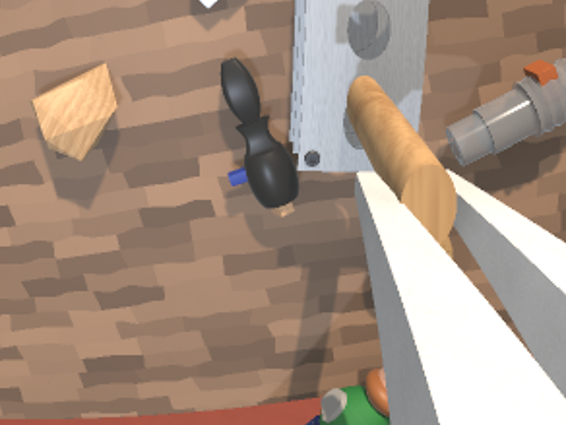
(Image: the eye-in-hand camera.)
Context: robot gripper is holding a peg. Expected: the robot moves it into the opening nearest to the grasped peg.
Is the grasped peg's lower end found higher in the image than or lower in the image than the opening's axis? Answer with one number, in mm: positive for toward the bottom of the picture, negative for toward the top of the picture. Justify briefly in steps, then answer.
Tip at (365, 105), opening at (363, 120)
Gap along the axis ≈ 3.4 mm
Pushed straight in, it lands at (363, 103)
Its miss has a component of 17.0 px toward the top of the picture
Scale that way ≈ 2.45 px/mm
Offset = 17.0 / 2.45 = 6.9 mm
Answer: -6.9
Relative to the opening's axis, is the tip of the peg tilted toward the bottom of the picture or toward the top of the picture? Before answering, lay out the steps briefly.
Tip at (365, 105)
50 mm back along its center line: (392, 148)
If it were straight, that would be at (397, 144)
The difference has a component of 4.2 px toward the bottom of the picture
At about 3.06 px/mm, that's 4.2 / 3.06 = 1.4 mm
Its rear end leans asin(1.4 / 50) = 2° that way, so its tip points toward the top of the picture
Answer: Up
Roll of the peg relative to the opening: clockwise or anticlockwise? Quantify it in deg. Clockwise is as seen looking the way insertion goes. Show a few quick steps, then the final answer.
Across its tip, its midline runs from (346, 107) to (383, 102)
Matched to the opening, that would run from (346, 104) to (383, 105)
So it's rolled about 9° anticlockwise
Answer: 9° anticlockwise
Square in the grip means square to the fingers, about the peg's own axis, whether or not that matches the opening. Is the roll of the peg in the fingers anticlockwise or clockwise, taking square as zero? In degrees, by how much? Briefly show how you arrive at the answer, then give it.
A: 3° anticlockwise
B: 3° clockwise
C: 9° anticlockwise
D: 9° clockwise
Across its tip, its midline runs from (346, 107) to (383, 102)
Square in the fingers, that would run from (346, 104) to (383, 105)
So it's rolled about 9° anticlockwise
Answer: C
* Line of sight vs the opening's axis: 20°
